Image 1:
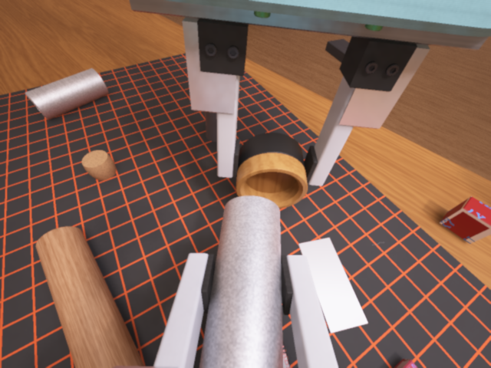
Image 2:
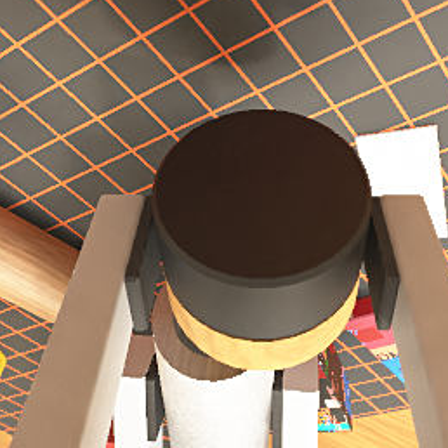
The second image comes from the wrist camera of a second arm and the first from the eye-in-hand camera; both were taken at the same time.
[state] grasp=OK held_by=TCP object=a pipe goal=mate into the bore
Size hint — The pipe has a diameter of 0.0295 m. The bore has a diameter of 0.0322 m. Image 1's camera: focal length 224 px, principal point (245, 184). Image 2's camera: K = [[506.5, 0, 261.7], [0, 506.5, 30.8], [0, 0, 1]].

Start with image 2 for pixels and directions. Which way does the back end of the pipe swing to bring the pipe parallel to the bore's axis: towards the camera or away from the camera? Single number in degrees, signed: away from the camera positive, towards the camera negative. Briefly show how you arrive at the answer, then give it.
Tip at (216, 311)
50 mm back along its center line: (219, 409)
If it were straight, that would be at (225, 404)
The difference has a component of 4.4 px towards the camera
At about 4.06 px/mm, that's 4.4 / 4.06 = 1.1 mm
Its back end leans asin(1.1 / 50) = 1° that way, so its tip points away from the camera
=> 1

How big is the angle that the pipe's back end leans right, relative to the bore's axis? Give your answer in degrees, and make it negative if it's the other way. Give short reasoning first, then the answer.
Tip at (216, 311)
50 mm back along its center line: (219, 409)
If it were straight, that would be at (225, 404)
The difference has a component of 6.5 px left
At about 3.52 px/mm, that's 6.5 / 3.52 = 1.8 mm
Its back end leans asin(1.8 / 50) = 2° that way, so its tip points right
=> -2

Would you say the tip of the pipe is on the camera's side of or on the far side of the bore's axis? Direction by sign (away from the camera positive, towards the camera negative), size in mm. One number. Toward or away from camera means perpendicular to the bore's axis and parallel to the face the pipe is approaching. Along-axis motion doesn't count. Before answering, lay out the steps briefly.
Image 2: tip at (216, 311), bore at (262, 267)
Image 1: tip at (251, 211), bore at (271, 191)
Let g be the gap along the axis, d the offset away from image 2's camera, and s the offset to the right in image 2
s ≈ -11.1 mm
In image 2 it looks 9.2 mm out along the axis: 0.53 g - 0.85 d - 0.07 s = 9.2
In image 1 it looks 10.4 mm out along the axis: 0.82 g + 0.55 d + 0.16 s = 10.4
Solving: g = 15.2 mm, d = -0.5 mm
=> -0.5

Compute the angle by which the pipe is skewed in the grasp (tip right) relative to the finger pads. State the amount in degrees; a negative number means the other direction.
3

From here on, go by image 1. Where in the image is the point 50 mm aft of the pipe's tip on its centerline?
(244, 320)

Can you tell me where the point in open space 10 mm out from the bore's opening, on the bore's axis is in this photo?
(271, 206)

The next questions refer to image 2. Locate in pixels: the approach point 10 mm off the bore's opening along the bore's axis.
(262, 293)

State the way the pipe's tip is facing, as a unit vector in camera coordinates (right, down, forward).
[0.03, -0.85, -0.52]

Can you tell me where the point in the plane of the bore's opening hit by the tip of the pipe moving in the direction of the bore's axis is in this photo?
(212, 274)

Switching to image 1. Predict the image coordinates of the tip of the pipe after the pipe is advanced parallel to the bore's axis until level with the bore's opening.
(252, 188)

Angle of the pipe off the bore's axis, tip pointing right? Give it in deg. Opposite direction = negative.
2
